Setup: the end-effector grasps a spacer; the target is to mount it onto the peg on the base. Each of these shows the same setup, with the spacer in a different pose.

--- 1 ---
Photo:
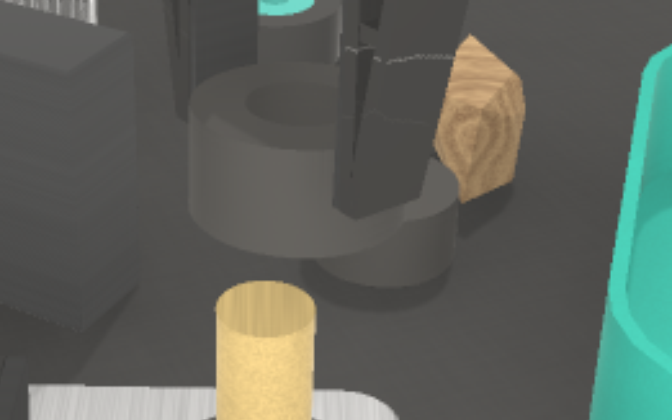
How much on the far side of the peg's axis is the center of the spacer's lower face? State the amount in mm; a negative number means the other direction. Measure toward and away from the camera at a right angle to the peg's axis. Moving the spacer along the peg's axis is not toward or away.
+3
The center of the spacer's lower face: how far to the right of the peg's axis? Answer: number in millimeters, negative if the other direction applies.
+4
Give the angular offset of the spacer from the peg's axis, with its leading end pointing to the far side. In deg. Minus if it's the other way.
-4
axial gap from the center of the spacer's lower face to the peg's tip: 14 mm

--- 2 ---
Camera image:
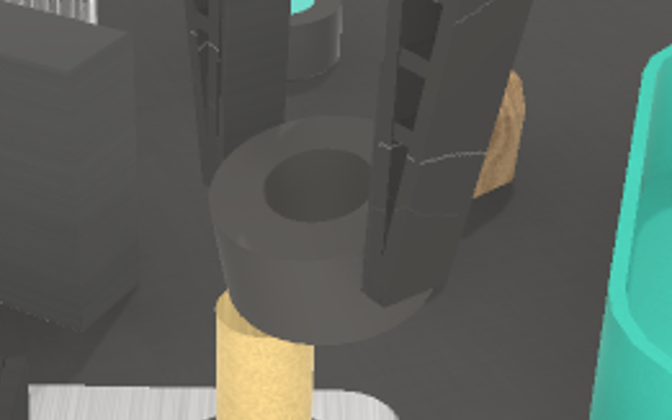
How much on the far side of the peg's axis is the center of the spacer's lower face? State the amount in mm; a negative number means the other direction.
+2
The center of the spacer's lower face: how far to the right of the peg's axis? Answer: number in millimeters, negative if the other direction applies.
+9
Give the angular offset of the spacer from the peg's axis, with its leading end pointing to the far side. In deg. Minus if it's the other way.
+10
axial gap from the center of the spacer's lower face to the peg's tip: 5 mm

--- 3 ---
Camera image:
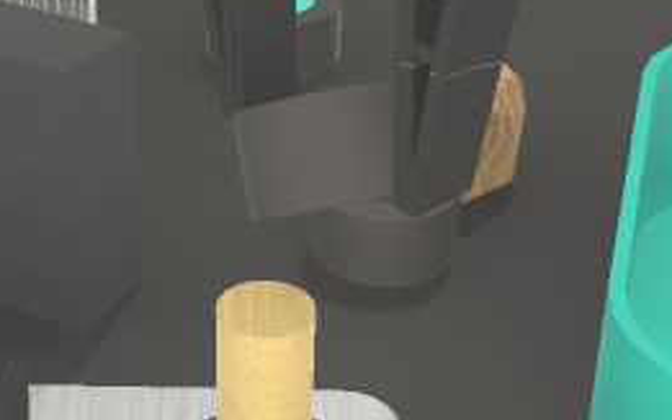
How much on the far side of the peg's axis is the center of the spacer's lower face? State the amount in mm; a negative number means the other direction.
+10
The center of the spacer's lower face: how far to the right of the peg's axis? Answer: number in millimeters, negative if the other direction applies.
+11
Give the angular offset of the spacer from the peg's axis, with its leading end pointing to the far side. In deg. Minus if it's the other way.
-31
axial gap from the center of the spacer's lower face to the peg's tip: 10 mm

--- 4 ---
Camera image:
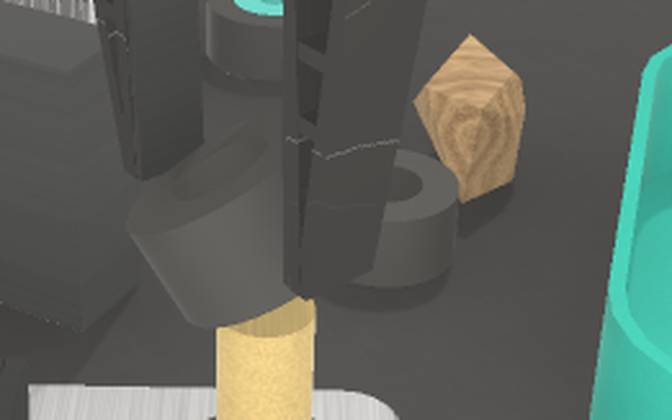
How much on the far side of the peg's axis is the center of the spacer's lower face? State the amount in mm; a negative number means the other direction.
-2
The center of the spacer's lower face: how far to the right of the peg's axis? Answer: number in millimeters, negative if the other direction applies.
+2
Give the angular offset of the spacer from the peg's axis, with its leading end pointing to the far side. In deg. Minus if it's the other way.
-9
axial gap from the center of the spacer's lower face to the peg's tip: 9 mm

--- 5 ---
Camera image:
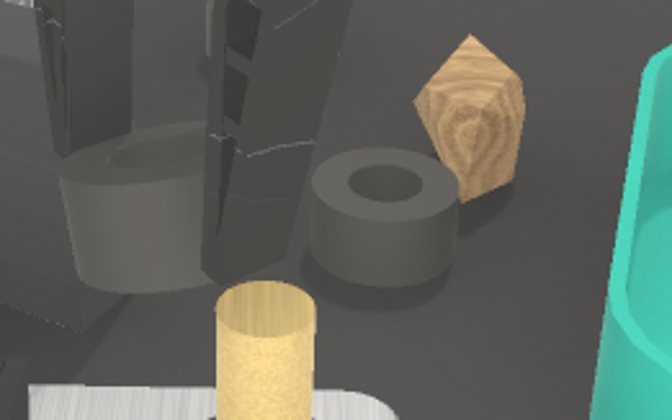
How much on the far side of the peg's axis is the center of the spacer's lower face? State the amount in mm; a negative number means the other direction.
+6
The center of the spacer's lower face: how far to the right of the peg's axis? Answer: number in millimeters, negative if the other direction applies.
-11
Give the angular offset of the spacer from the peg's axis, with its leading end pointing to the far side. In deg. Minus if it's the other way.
-13
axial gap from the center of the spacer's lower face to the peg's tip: 4 mm

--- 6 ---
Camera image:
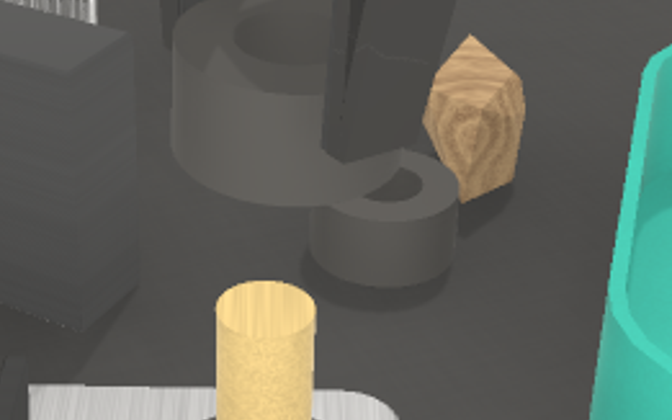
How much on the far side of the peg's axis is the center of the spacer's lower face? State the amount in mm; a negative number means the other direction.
-5
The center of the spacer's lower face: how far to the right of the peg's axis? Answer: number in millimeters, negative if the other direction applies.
+2
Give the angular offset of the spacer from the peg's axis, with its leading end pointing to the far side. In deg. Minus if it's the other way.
+2
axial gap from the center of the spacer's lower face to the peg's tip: 27 mm

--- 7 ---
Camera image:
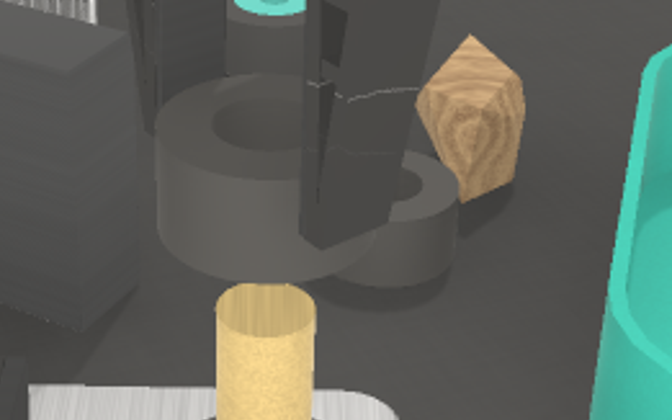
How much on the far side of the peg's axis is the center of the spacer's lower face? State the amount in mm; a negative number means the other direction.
0
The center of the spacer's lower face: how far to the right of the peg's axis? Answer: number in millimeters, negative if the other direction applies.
0
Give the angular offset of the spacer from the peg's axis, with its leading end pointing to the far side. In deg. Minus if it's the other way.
0
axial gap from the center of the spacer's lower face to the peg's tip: 13 mm
